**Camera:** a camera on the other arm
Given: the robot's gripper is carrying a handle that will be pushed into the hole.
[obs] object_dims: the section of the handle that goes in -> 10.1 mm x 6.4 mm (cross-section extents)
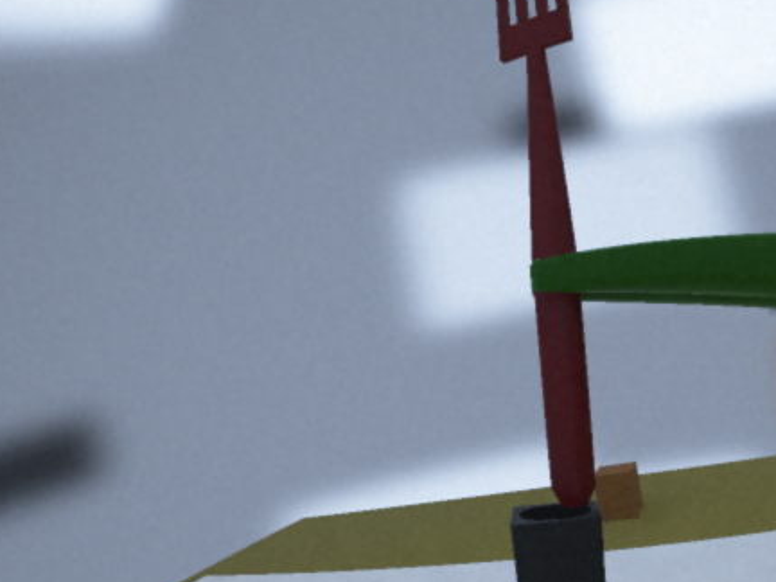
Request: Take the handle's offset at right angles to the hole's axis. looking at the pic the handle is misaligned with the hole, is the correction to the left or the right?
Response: to the left

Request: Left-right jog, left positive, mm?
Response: 4 mm
